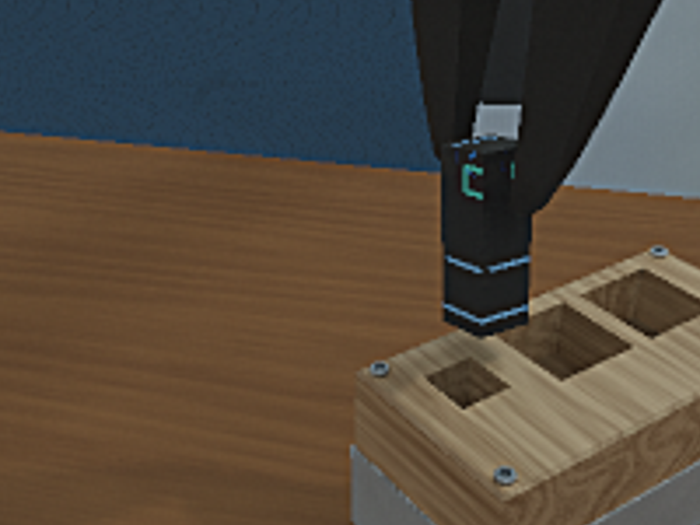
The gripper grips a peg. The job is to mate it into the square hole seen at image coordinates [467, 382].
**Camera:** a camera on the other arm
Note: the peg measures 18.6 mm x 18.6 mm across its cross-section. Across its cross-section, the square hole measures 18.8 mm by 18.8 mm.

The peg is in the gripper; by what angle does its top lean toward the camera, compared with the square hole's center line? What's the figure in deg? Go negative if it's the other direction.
-11.6

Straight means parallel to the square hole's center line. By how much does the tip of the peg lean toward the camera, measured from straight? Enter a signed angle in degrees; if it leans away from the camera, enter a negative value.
11.6°

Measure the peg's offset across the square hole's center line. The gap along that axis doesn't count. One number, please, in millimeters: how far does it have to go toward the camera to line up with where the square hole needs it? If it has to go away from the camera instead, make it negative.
+17 mm

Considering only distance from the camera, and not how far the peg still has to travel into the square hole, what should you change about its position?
Move it closer to the camera

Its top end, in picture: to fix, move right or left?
right

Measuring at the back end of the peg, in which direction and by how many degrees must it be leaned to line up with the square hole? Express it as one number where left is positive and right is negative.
-4.0°

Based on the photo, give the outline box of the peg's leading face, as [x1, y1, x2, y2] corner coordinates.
[442, 307, 527, 338]

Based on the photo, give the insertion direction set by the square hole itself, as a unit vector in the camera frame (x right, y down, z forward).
[0.01, 0.78, 0.62]

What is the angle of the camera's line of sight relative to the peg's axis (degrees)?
68.1°

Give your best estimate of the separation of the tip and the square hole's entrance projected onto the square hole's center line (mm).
10 mm

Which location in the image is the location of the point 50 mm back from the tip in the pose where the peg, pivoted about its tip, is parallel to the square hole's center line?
(498, 170)

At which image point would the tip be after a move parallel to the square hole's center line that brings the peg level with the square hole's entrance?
(482, 350)
